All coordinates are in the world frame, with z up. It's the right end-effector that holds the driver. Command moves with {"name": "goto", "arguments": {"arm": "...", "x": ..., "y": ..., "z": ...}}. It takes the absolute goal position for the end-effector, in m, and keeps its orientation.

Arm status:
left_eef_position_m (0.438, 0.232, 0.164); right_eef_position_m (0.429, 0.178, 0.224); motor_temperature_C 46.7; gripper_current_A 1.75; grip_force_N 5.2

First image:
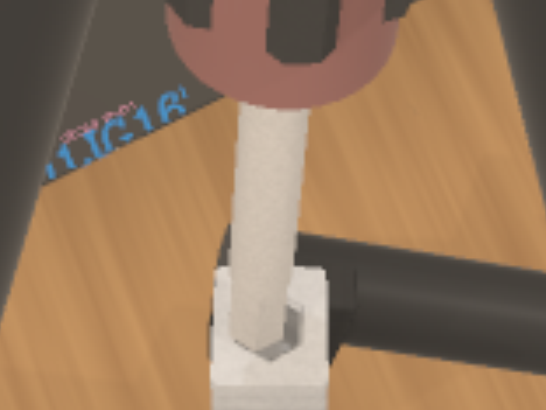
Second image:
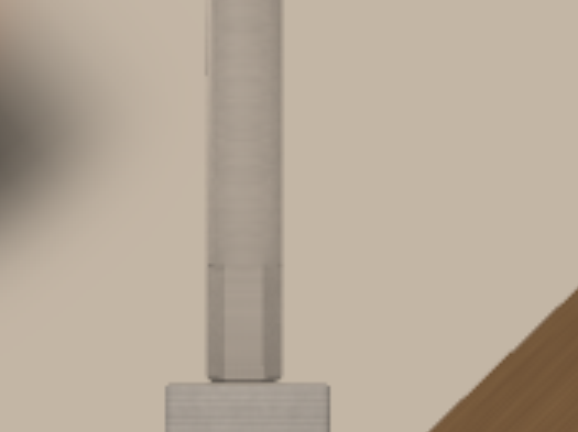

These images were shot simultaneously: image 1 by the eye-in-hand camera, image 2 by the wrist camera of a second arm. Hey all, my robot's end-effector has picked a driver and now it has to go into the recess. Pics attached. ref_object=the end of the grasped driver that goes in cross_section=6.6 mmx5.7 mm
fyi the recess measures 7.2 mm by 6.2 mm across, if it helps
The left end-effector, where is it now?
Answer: (0.438, 0.232, 0.164)
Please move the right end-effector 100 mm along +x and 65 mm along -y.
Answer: {"name": "goto", "arguments": {"arm": "right", "x": 0.529, "y": 0.113, "z": 0.224}}
